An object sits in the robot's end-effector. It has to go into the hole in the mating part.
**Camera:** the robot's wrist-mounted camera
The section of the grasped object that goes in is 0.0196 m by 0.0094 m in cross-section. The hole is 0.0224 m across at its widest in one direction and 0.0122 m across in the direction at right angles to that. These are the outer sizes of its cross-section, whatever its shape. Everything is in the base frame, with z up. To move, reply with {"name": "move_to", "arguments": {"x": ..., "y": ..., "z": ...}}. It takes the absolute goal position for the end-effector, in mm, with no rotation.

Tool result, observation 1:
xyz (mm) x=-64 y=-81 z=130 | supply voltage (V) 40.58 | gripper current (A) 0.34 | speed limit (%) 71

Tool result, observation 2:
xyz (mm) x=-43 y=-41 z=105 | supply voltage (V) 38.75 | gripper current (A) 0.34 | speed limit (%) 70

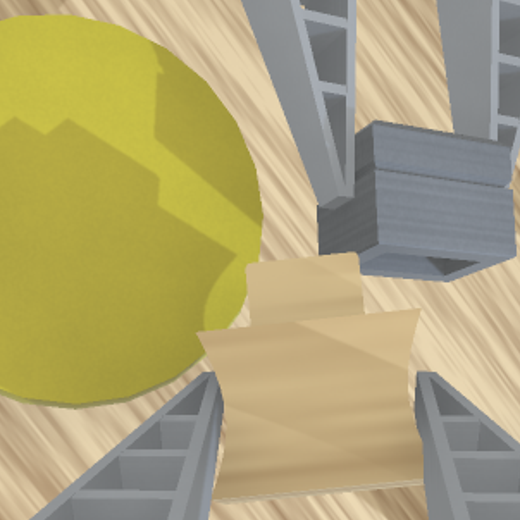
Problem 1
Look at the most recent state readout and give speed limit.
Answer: 70%

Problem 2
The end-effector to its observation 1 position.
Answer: {"name": "move_to", "arguments": {"x": -64, "y": -81, "z": 130}}
